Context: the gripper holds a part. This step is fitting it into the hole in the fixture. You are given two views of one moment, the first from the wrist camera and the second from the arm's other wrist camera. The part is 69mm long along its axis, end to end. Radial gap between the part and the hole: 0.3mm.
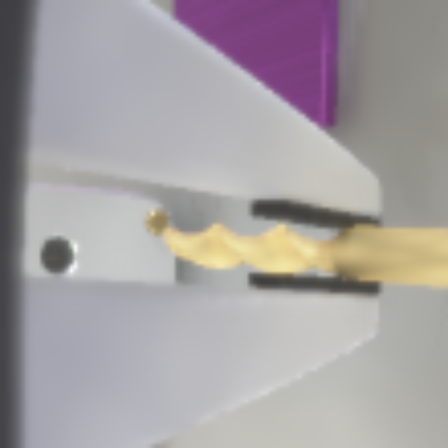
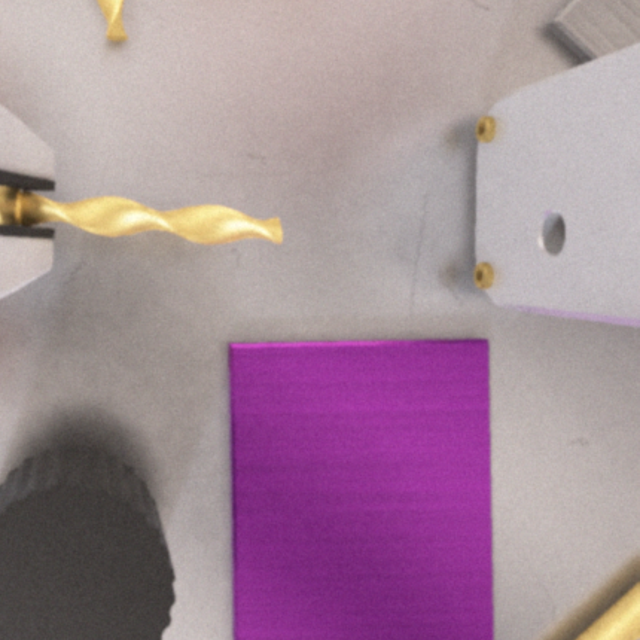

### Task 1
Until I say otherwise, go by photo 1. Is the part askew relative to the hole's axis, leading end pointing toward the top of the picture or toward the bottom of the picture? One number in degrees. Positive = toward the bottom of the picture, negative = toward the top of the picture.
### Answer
-3.7
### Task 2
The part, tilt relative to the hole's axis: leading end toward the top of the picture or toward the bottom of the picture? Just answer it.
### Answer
up
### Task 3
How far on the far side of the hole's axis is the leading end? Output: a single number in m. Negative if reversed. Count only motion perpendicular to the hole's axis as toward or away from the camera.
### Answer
-0.0008
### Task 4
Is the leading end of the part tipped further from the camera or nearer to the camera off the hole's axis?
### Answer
further
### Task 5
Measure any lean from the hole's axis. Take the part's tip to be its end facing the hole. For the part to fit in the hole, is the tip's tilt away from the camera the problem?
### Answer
Yes
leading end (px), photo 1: (178,243)
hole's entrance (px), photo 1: (59,255)
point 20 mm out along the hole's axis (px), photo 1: (112,251)
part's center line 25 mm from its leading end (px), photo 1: (281,249)
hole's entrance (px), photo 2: (551,233)
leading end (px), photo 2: (278,230)
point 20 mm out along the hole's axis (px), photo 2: (418,231)
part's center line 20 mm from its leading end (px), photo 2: (143,219)
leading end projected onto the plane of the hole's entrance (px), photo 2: (554,235)
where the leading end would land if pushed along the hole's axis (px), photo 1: (54,254)
